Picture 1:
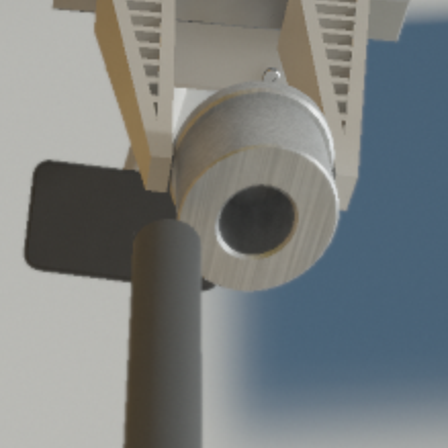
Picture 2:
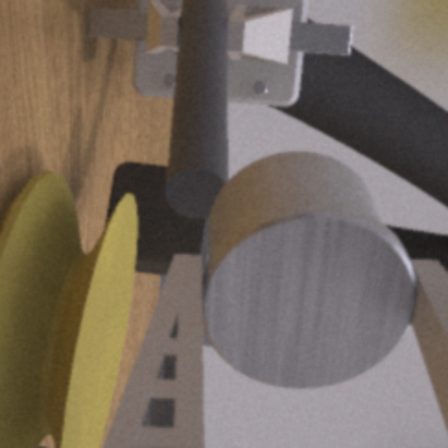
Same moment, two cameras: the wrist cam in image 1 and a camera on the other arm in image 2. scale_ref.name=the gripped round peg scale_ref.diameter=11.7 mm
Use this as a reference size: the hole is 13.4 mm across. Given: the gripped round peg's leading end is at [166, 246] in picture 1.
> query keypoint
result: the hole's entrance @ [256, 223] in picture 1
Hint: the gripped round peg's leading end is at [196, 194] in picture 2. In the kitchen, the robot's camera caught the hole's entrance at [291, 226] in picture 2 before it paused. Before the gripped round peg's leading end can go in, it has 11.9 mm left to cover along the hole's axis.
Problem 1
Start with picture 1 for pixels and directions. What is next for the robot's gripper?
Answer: Swing the gripped round peg's tail end 11 deg toward the camera, pivoting on its leading end. Shift the gripped round peg 16 mm right and 4 mm away from the camera. Then guide it straight in.
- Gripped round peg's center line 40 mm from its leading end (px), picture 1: [163, 428]
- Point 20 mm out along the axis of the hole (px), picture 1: [264, 283]
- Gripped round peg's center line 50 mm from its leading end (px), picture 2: [202, 59]
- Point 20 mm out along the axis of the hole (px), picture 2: [281, 175]
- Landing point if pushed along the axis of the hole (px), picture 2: [196, 225]
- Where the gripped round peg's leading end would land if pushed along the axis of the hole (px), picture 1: [166, 212]
